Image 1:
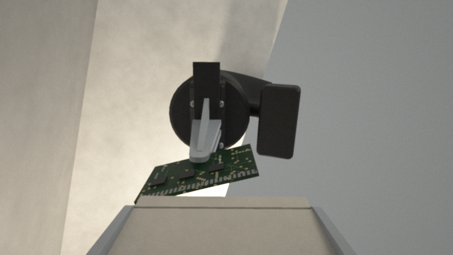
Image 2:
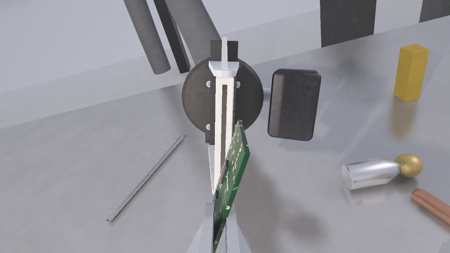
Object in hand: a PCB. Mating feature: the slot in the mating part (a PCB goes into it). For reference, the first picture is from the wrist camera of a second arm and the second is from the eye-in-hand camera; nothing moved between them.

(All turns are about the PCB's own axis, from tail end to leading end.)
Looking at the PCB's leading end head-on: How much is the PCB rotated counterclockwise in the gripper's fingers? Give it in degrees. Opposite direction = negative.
15
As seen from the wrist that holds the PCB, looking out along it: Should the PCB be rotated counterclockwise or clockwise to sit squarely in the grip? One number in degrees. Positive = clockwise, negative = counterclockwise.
-15
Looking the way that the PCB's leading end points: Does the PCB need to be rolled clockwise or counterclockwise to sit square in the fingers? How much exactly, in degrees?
counterclockwise, 15 degrees
